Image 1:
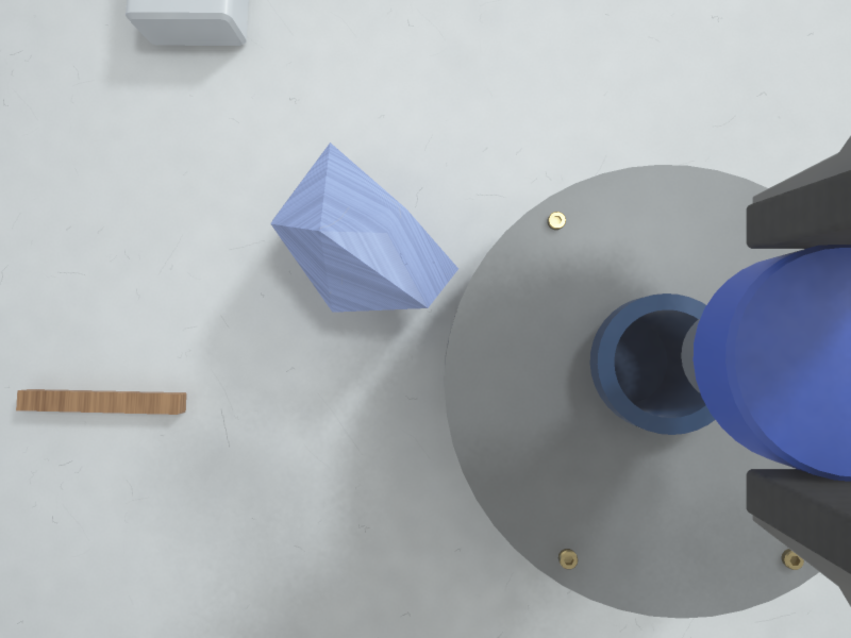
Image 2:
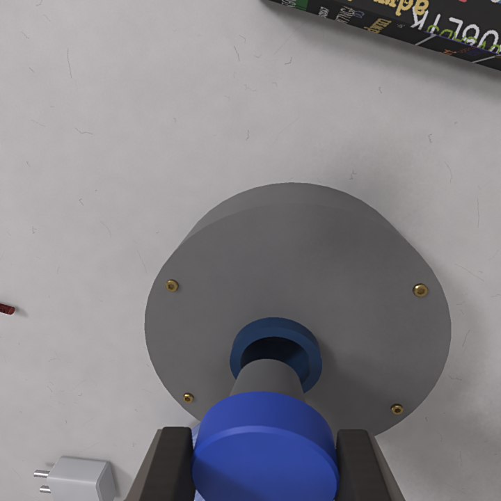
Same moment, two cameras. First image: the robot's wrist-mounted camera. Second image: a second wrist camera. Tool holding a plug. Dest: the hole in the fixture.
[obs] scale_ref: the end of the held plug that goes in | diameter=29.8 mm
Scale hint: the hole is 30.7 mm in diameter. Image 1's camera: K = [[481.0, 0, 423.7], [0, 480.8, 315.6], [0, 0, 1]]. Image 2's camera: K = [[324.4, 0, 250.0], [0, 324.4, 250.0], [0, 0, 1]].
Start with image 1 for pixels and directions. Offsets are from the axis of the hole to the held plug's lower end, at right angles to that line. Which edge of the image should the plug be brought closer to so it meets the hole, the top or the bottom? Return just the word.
bottom
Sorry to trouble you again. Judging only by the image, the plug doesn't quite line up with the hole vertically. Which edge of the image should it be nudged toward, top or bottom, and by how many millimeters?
Bottom, 2.5 mm
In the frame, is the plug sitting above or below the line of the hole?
Above
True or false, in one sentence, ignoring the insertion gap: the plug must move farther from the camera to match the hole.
False, it must not move farther from the camera.
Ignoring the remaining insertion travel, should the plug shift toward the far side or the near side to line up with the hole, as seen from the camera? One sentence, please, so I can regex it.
It should shift toward the near side.
